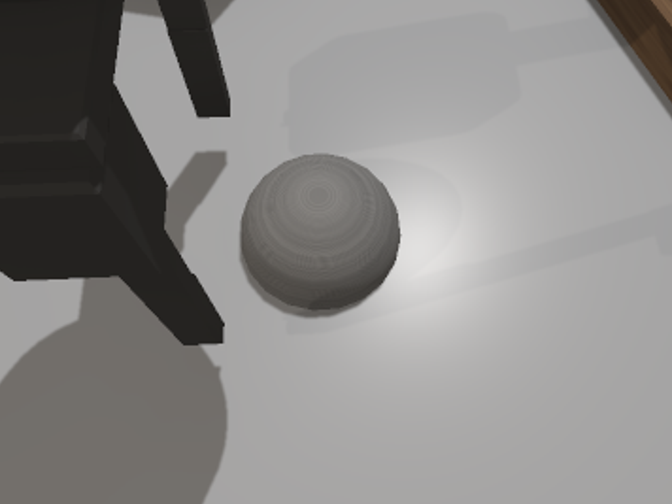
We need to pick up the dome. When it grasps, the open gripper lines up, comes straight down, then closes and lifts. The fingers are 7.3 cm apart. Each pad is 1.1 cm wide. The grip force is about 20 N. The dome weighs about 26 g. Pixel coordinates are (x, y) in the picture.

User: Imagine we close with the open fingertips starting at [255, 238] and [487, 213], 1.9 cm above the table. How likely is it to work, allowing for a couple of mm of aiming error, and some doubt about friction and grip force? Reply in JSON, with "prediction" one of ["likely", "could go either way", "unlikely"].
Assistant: {"prediction": "unlikely"}
